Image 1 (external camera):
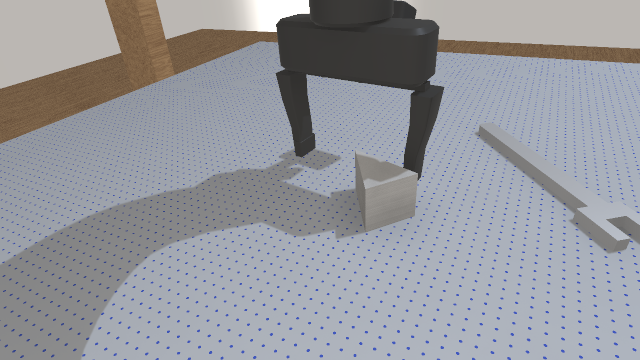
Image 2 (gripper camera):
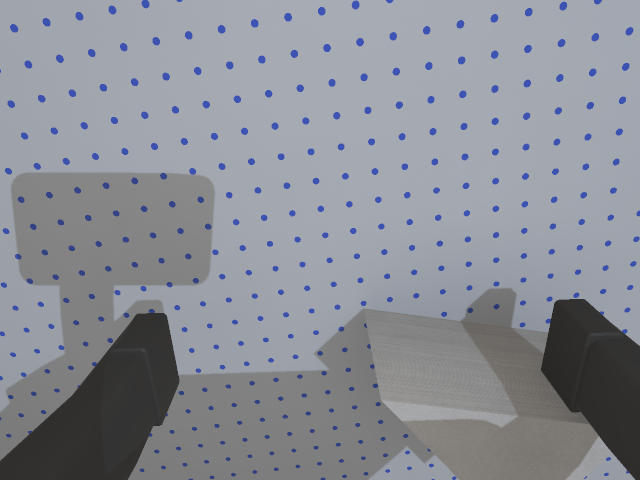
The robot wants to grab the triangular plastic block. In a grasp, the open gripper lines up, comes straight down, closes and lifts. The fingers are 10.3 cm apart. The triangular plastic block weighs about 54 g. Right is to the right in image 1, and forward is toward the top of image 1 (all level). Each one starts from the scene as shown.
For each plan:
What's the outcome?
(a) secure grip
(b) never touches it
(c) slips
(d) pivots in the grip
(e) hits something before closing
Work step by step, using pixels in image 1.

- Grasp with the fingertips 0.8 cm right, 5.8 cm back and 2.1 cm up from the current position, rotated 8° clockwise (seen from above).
Open fingertips: (320, 158) and (429, 200)
Their height above the table: 4.4 cm
Way in: clear.
Between the pads: nothing. They close 0.2 cm short of it.
Answer: b

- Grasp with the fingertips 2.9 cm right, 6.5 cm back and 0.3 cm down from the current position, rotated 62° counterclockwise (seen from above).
Open fingertips: (339, 227) and (447, 187)
Their height above the table: 2.0 cm
Way in: clear.
The fingers overlap it by 2.1 cm from their tips.
Width at the pads: 4.6 cm
Once gripped, the pads press on it head-on.
Weight: about 54 g
Center of mass: (378, 190), 2.0 cm horizontally from the middle of where it's gripped
The pads can hold that.
Answer: a

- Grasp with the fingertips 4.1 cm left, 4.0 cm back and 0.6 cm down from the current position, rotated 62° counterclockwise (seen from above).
Open fingertips: (251, 216) and (361, 180)
Their height above the table: 1.7 cm
Way in: a finger hits the triangular plastic block at (355, 151).
Answer: e

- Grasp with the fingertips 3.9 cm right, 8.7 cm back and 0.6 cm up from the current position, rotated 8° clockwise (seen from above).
Open fingertips: (360, 190) and (486, 242)
Their height above the table: 2.9 cm
Way in: a finger hits the triangular plastic block at (367, 171).
Answer: e
